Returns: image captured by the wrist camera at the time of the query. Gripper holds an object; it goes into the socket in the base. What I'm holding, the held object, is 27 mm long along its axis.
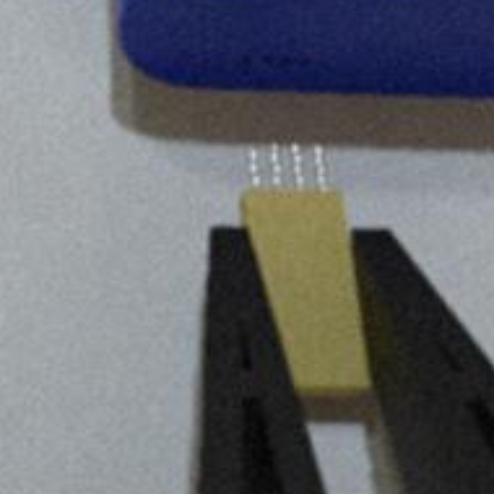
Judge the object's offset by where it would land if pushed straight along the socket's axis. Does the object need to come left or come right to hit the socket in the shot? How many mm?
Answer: Right, 0.7 mm
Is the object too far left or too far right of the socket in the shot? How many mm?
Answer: Left, 0.7 mm
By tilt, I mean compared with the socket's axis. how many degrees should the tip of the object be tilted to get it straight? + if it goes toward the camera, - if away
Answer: -9°
